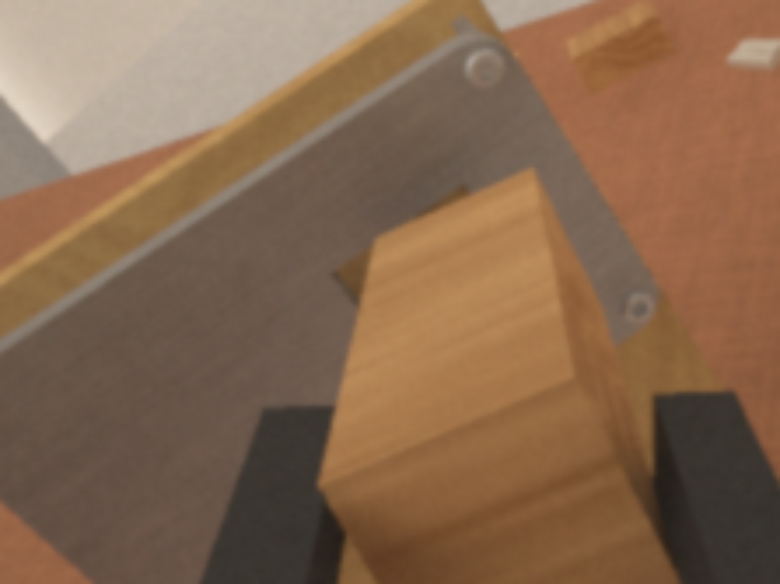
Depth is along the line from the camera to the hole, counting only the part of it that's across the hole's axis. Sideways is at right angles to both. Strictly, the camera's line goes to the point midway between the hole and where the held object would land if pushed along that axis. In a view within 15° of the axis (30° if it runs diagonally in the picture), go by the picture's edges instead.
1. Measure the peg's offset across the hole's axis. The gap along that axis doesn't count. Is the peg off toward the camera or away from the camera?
toward the camera
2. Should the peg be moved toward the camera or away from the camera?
away from the camera
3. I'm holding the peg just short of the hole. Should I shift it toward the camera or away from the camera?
I should shift it away from the camera.
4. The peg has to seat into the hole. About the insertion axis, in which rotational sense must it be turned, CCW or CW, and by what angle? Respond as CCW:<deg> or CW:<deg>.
CCW:6
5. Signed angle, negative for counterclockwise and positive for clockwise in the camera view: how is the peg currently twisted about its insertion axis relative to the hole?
6°
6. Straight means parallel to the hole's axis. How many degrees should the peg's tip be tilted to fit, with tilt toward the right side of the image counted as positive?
-11°
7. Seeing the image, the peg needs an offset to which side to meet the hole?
The left
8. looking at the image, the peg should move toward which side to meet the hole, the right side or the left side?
the left side
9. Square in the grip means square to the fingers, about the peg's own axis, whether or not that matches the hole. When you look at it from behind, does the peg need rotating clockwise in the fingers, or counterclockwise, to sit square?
clockwise
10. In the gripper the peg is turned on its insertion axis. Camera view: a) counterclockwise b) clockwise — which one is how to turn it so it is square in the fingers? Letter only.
b
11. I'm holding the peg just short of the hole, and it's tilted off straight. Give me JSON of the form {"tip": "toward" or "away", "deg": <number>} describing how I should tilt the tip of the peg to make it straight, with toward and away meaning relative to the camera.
{"tip": "toward", "deg": 7}
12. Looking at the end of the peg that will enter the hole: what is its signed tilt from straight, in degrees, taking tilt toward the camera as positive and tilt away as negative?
-7°
